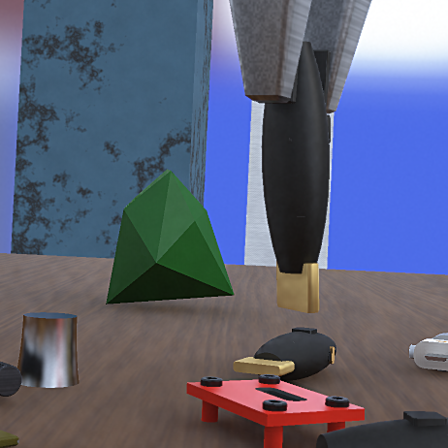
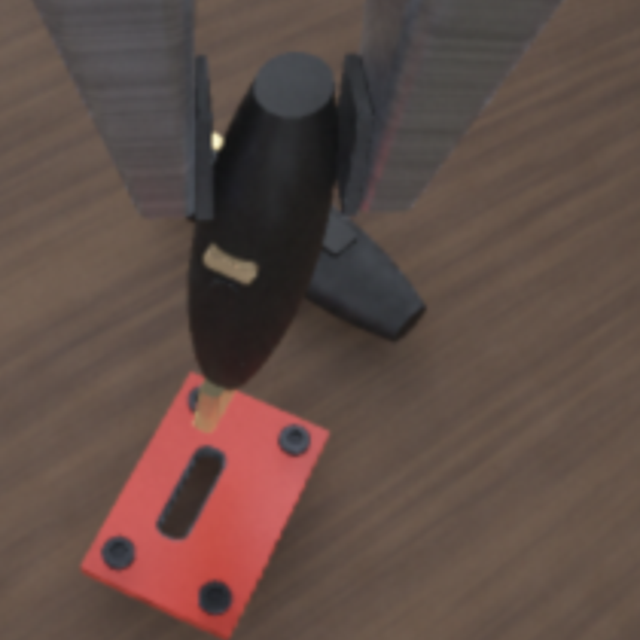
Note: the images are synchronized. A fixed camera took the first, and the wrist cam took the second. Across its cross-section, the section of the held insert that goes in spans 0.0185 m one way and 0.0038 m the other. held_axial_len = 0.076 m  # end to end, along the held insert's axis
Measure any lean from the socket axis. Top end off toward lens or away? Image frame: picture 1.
toward

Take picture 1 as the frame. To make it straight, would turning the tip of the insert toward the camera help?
Yes

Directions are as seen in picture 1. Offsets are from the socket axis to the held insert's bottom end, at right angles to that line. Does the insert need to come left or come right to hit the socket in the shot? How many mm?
Left, 4 mm

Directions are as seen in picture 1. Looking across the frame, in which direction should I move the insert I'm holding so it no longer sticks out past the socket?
To the left.

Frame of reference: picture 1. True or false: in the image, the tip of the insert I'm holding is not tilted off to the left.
True

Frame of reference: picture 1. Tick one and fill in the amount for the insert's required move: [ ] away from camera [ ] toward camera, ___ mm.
Away from camera, 9 mm

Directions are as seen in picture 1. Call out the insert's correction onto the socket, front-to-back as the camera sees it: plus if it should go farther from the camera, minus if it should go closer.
+9 mm

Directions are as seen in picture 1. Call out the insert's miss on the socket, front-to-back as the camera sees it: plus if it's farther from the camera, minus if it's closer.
-9 mm
